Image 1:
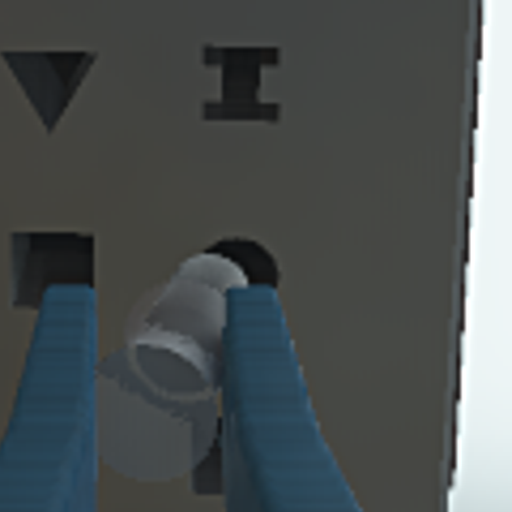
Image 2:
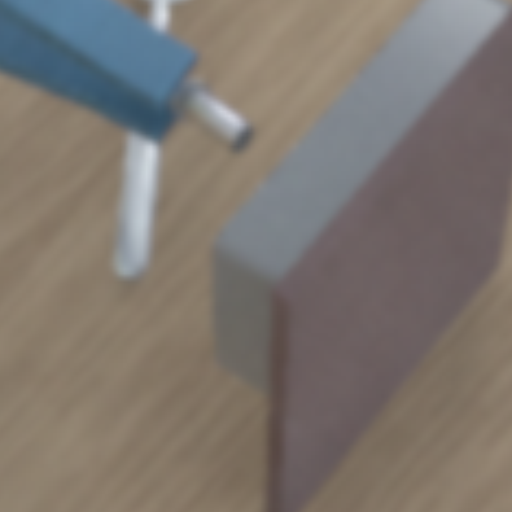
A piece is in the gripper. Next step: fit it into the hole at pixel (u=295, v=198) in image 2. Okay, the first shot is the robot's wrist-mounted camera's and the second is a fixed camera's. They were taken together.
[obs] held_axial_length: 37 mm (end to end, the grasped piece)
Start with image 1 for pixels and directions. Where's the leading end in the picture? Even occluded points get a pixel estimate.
(210, 293)
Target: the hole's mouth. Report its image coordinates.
(236, 276)
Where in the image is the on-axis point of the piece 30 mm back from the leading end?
(162, 384)
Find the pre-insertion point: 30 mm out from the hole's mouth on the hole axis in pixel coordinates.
(232, 397)
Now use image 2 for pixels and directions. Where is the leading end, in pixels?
(243, 139)
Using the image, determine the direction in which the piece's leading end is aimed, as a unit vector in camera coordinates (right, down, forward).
[0.72, 0.58, -0.38]
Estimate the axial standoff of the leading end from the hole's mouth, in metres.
0.0216 m
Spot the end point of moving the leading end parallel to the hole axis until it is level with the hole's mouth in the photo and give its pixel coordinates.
(313, 183)
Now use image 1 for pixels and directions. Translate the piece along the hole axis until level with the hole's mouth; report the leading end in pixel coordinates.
(215, 215)
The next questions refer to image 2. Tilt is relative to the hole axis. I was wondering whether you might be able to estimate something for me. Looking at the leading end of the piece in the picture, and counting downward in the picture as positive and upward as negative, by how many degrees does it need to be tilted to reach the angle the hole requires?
-4.3°
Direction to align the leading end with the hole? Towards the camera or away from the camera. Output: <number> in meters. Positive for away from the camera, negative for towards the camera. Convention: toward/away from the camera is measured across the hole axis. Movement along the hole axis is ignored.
-0.0059
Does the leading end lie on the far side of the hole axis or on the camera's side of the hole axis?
Far side
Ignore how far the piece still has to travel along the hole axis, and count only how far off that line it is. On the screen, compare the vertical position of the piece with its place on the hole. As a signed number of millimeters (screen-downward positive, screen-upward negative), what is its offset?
-5.5 mm
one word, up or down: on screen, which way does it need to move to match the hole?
down
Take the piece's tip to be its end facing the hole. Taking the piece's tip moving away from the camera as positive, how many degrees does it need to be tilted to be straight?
9.8°
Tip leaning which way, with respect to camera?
Toward the camera.
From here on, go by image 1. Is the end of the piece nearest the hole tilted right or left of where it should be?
right
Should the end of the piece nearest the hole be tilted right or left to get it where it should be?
left
